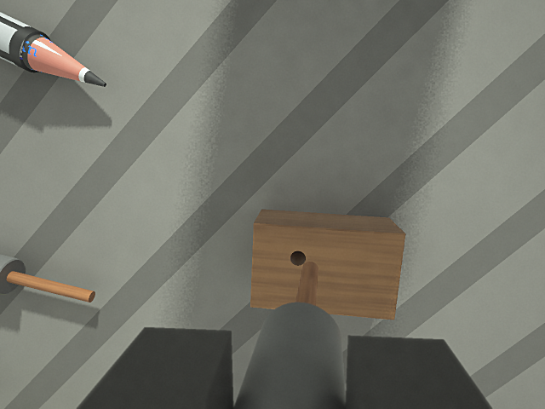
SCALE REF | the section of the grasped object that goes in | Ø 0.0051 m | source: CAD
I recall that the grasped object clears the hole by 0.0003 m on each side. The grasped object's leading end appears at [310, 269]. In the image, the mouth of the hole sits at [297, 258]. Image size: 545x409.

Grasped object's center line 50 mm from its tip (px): [295, 376]
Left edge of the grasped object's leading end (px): [302, 268]
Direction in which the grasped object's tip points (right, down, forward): [0.16, -0.19, 0.97]
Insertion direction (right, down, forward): [0.09, -0.19, 0.98]
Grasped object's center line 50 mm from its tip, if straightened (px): [315, 379]
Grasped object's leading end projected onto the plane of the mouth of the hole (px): [309, 251]
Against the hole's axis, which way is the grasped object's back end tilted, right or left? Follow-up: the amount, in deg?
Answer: Left, 4°
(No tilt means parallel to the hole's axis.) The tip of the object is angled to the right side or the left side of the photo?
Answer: It is angled to the right side.
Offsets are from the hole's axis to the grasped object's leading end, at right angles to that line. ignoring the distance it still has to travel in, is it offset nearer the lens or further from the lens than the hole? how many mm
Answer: nearer the lens, 2.9 mm
